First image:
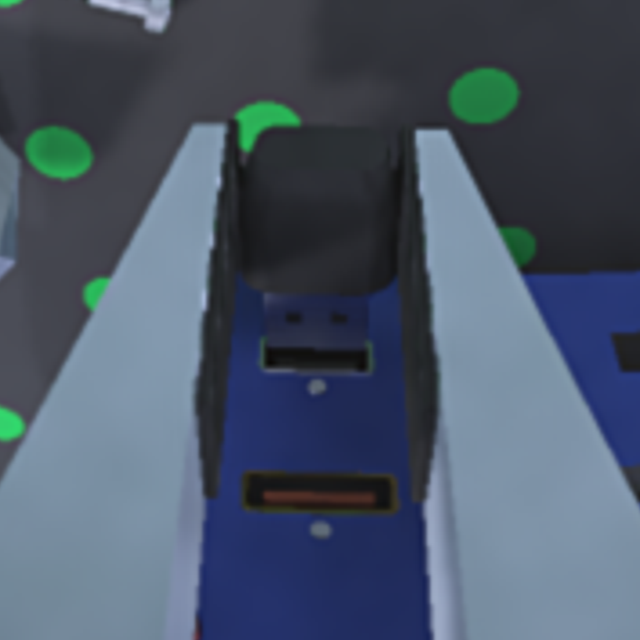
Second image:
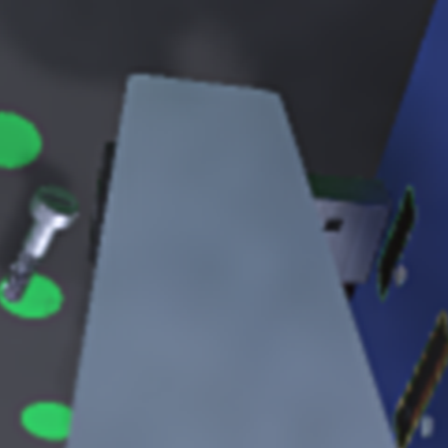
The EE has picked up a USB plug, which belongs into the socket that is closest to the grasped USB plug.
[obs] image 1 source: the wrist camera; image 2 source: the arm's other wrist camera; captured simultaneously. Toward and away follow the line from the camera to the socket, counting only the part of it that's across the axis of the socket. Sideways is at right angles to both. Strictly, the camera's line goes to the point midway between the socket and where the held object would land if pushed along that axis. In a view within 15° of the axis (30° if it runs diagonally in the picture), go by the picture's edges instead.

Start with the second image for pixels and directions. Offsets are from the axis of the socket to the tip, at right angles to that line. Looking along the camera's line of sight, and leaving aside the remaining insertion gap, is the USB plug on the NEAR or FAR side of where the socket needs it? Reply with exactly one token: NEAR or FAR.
FAR

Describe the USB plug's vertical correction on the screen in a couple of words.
Move it down

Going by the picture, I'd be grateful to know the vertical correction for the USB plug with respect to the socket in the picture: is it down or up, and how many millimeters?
Down, 1.0 mm

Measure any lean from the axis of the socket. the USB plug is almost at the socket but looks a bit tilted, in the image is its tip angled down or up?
its tip is angled up.

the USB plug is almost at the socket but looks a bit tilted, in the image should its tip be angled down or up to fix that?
its tip should be angled down.

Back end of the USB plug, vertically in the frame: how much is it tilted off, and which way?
2°, down
